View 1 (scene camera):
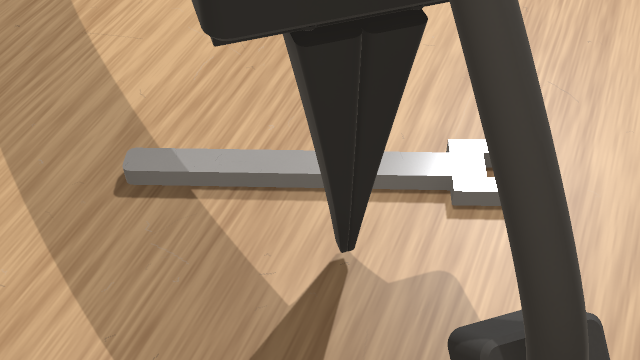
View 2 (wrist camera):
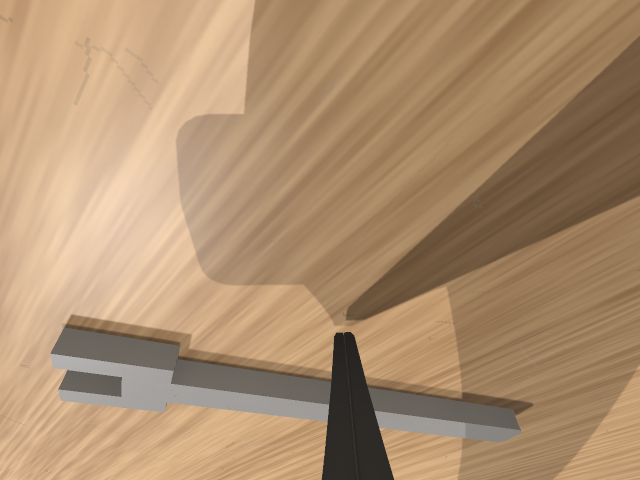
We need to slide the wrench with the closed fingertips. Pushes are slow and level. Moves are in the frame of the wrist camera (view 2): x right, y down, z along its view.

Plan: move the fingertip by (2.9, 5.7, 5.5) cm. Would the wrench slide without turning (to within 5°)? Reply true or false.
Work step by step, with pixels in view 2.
The push goes from (343, 336) to (399, 429).
In view 2, it goes mostly down.
The center of mass is at (300, 398).
The push's line passes right of the center of mass.
Pushing down, right of the center of mass, turns it clockwise.
Answer: false
